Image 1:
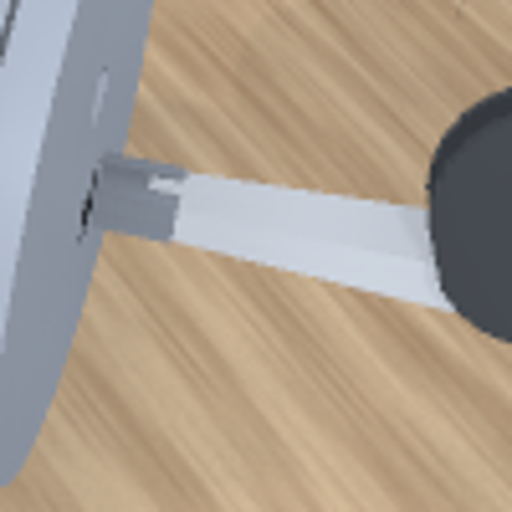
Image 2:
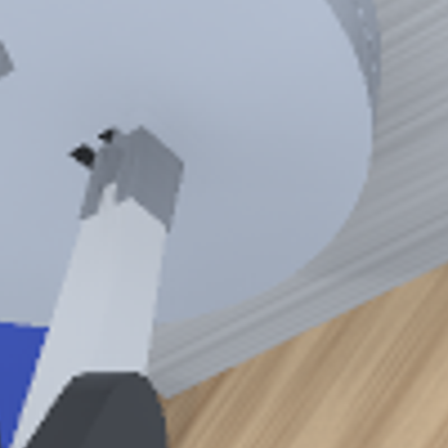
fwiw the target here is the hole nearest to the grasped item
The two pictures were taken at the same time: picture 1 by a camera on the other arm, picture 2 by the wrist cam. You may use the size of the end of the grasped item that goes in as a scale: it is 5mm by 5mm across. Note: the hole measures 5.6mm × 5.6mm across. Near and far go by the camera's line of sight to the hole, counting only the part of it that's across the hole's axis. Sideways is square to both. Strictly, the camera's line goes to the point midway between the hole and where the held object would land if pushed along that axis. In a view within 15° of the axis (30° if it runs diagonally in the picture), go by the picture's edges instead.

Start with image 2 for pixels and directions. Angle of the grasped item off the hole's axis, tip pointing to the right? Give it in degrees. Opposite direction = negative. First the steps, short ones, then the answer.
Tip at (141, 154)
20 mm back along its center line: (97, 345)
If it were straight, that would be at (93, 347)
The difference has a component of 3.2 px to the right
At about 13.9 px/mm, that's 3.2 / 13.9 = 0.2 mm
Its back end leans asin(0.2 / 20) = 1° that way, so its tip points to the left
Answer: -1

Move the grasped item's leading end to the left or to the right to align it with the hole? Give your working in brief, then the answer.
Tip at (141, 154), hole at (117, 159)
Gap along the axis ≈ 0.2 mm
Pushed straight in, it lands at (141, 152)
Its miss has a component of 22.1 px to the right
Scale that way ≈ 12.55 px/mm
Offset = 22.1 / 12.55 = 1.8 mm
Answer: Left

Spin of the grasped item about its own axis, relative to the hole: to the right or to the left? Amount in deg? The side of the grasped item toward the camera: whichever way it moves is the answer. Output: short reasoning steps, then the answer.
Across its tip, its midline runs from (119, 136) to (161, 171)
Matched to the hole, that would run from (118, 137) to (163, 170)
So it's rolled about 5° to the right
Answer: Right, 5°

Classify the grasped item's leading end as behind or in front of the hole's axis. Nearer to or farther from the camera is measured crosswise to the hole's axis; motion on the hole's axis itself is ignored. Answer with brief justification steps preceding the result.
Image 2: tip at (141, 154), hole at (117, 159)
Image 1: tip at (97, 188), hole at (89, 202)
Let g be the gap along the axis, d the offset away from image 2's camera, and s the offset to the right in image 2
s ≈ 1.8 mm
In image 2 it looks -0.9 mm out along the axis: 0.75 g + 0.66 d - 0.01 s = -0.9
In image 1 it looks -1.4 mm across the axis (down is positive): 1.0 d + 0.1 s = -1.4
Solving: g = 0.2 mm, d = -1.6 mm
Answer: In front
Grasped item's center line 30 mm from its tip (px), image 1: (417, 254)
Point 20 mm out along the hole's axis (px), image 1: (304, 251)
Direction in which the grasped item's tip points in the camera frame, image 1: [-0.96, -0.19, 0.20]
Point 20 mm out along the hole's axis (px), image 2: (66, 351)
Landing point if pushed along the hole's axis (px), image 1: (95, 188)
